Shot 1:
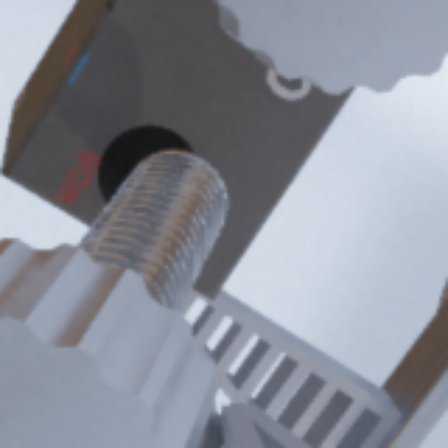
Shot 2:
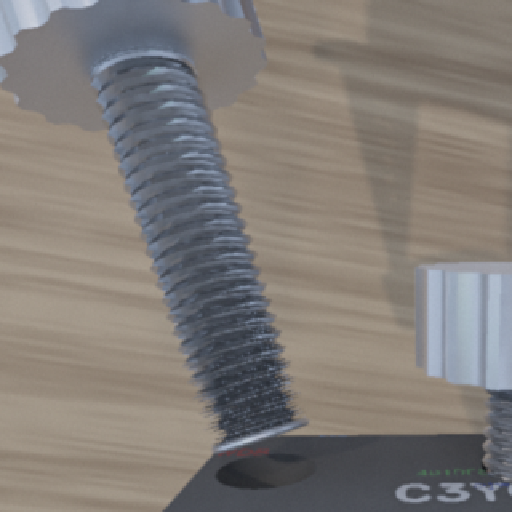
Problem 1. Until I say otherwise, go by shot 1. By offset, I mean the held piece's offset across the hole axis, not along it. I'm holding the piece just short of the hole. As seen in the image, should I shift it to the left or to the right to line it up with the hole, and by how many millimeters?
To the left, 5.0 mm
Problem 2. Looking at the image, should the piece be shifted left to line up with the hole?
Yes
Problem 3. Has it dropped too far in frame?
Yes
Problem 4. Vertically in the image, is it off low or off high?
Low
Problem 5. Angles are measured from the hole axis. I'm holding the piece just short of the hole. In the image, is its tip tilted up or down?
Up
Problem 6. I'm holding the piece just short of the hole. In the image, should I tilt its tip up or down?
Down
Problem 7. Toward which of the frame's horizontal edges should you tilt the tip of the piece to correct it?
Toward the bottom edge
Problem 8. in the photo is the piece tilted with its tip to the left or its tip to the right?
right
